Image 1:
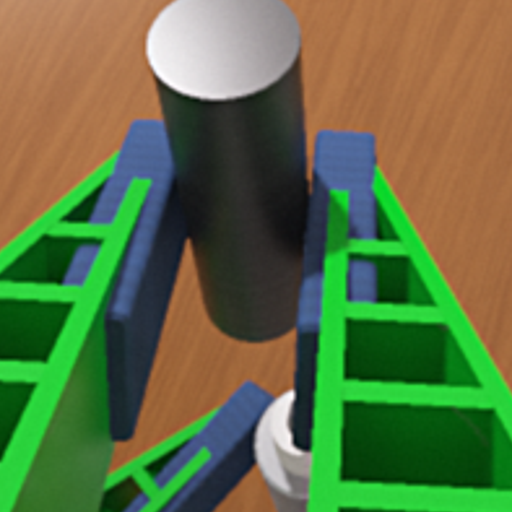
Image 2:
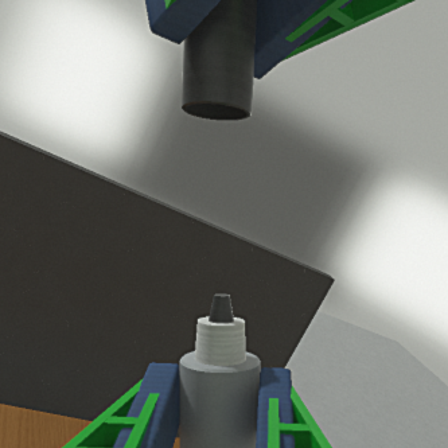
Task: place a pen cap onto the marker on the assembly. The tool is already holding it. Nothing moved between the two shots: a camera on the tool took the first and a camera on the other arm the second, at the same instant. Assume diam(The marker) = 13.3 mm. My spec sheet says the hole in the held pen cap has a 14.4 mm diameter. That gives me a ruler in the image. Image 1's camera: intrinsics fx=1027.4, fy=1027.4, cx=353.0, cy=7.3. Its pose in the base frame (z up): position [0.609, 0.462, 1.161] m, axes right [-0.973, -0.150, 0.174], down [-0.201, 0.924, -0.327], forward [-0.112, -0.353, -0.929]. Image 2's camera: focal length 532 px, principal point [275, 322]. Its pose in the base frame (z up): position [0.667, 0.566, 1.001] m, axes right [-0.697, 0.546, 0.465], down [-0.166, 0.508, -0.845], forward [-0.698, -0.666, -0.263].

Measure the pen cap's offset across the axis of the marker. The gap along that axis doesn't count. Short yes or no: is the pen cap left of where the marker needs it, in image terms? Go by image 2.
Yes
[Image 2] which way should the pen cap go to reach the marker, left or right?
right
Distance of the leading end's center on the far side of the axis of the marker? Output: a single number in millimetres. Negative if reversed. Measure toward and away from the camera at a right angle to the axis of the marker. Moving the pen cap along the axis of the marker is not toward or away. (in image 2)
0
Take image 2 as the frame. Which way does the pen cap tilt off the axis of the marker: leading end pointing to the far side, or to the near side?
Near side
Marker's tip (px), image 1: [300, 407]
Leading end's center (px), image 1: [258, 291]
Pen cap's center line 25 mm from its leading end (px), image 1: [245, 196]
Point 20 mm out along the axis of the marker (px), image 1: [287, 362]
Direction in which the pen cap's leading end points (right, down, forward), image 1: [0.00, 0.69, 0.72]
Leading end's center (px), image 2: [216, 112]
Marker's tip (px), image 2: [221, 295]
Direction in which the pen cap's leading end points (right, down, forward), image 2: [-0.06, 0.99, 0.13]
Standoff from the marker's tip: 44 mm
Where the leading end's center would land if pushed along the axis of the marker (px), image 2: [213, 295]
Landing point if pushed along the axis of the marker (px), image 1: [290, 401]
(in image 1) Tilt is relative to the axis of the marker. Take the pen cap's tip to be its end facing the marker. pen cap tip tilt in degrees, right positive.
-4
